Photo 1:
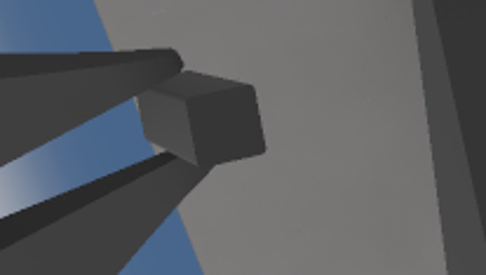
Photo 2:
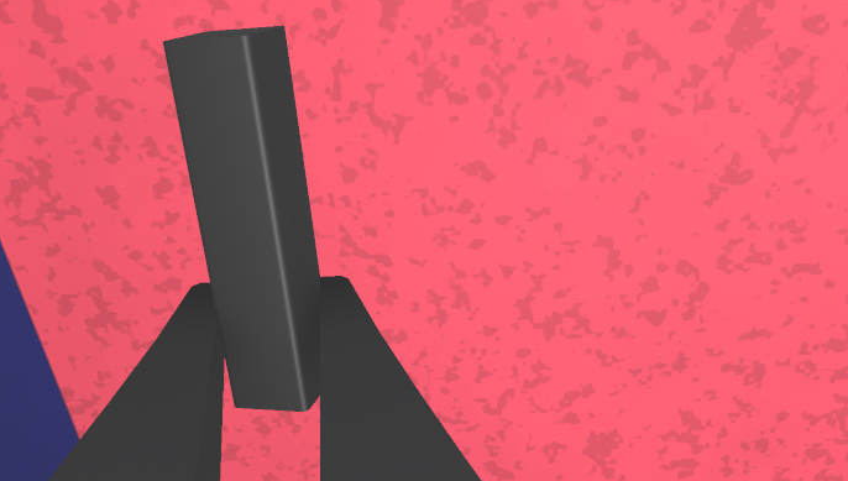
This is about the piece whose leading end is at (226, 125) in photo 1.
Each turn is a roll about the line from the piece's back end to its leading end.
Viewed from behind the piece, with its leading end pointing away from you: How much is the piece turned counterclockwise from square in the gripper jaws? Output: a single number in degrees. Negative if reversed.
20

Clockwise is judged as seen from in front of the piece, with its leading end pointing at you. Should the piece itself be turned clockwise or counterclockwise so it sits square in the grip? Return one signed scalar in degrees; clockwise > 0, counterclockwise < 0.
-20

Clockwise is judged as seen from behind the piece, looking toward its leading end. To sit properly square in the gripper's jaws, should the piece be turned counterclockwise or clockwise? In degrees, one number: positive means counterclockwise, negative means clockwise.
-20

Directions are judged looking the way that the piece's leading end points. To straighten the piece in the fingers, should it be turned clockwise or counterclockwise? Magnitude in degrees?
Clockwise, 20°
